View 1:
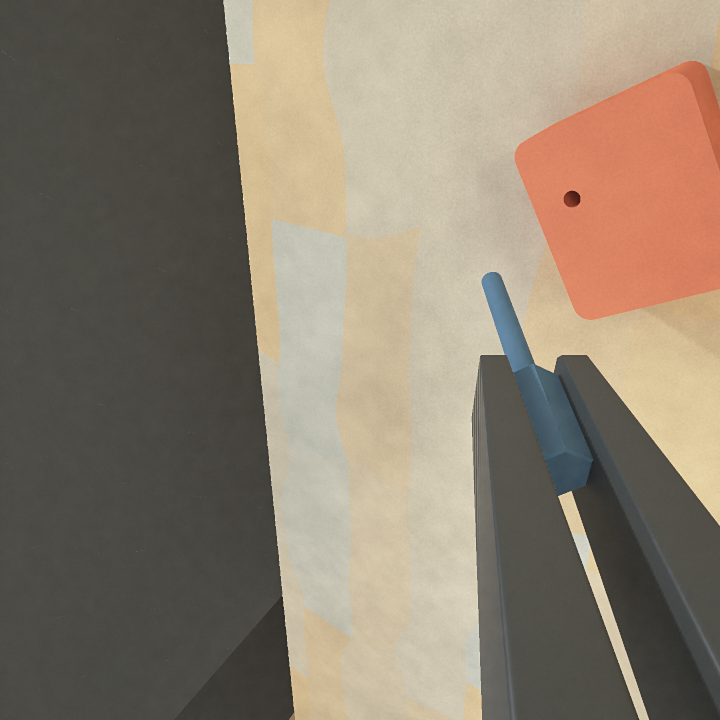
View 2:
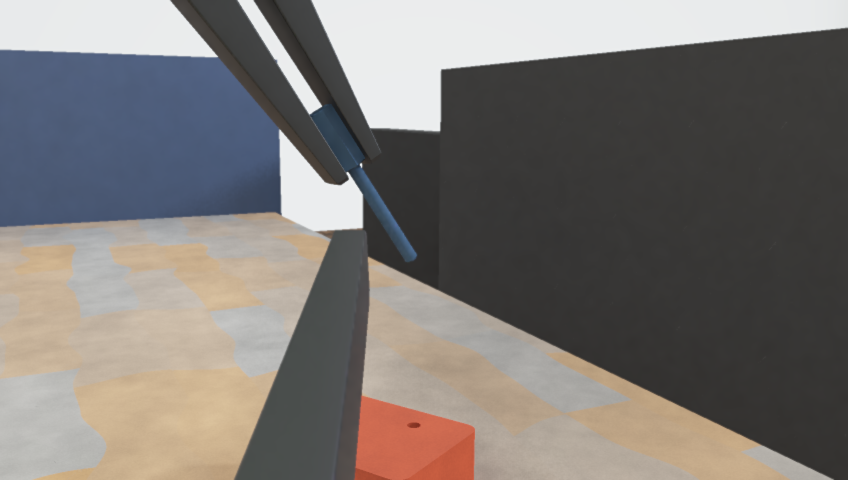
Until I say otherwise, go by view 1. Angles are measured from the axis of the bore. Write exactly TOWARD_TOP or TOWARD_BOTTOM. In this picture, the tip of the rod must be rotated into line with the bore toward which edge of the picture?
TOWARD_BOTTOM
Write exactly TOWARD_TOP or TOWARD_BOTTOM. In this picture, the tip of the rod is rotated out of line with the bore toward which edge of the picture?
TOWARD_TOP
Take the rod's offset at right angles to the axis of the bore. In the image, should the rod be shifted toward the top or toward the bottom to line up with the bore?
Toward the top
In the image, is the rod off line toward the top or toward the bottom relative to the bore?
Toward the bottom
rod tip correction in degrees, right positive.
32
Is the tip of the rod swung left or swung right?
It's swung left.
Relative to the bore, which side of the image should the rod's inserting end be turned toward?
Right
